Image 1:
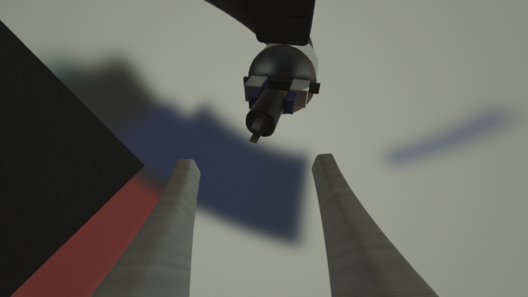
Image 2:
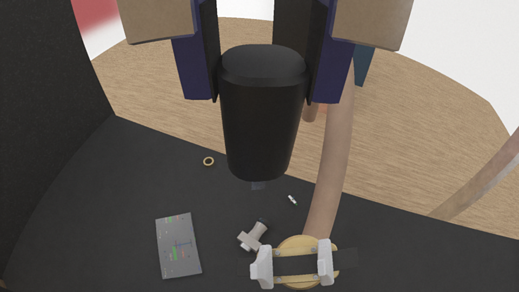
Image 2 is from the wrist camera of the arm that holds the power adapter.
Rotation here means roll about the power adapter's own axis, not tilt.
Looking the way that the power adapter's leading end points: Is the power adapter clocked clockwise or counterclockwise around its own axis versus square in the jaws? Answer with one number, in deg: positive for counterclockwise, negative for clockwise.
+8
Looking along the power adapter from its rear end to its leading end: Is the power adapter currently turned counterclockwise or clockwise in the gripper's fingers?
counterclockwise
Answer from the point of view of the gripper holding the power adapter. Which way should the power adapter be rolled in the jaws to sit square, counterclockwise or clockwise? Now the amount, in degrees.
clockwise, 8°
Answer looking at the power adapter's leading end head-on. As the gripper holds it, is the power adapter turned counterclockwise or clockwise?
clockwise
